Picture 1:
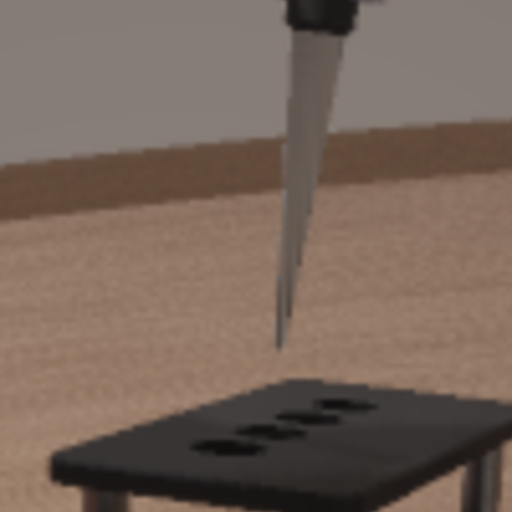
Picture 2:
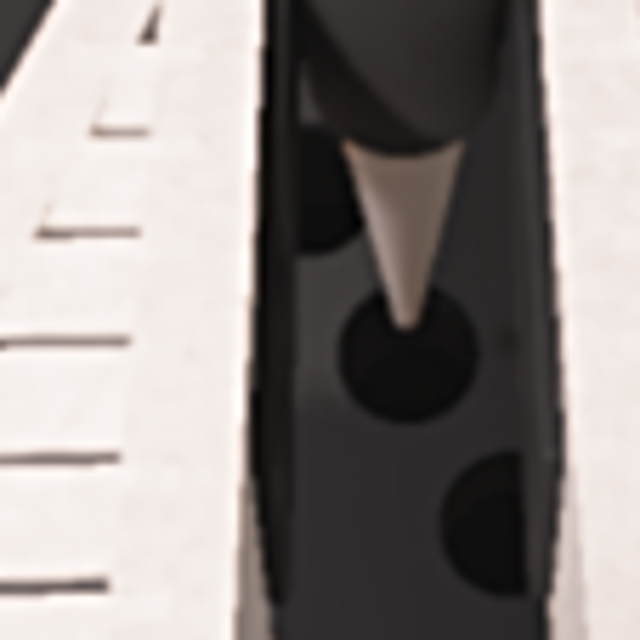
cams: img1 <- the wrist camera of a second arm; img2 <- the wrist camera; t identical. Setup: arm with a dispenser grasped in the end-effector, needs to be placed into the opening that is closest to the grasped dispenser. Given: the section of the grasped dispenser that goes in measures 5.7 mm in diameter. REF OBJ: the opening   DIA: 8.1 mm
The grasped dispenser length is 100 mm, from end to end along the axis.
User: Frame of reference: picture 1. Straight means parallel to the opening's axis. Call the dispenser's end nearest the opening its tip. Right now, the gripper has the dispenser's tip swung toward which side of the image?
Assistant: Left
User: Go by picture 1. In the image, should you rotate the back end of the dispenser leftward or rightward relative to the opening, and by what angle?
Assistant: Leftward, 5°
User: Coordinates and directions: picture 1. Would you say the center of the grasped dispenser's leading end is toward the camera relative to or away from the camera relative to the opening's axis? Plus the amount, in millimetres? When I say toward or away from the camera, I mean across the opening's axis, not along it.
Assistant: 0.0 mm
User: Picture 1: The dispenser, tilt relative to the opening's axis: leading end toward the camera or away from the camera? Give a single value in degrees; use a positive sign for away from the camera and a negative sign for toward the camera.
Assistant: -1
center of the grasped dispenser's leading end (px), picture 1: [278, 349]
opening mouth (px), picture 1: [271, 432]
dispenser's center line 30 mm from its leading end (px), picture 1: [313, 72]
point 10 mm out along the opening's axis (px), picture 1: [275, 341]
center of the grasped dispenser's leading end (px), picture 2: [406, 315]
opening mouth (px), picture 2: [408, 353]
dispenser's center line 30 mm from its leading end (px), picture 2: [404, 113]
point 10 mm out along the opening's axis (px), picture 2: [401, 318]
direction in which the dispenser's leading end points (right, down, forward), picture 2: [-0.08, 0.36, 0.93]
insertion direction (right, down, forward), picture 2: [-0.05, 0.29, 0.96]
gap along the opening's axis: 9.1 mm
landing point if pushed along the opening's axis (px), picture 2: [412, 347]
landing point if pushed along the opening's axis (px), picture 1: [275, 432]
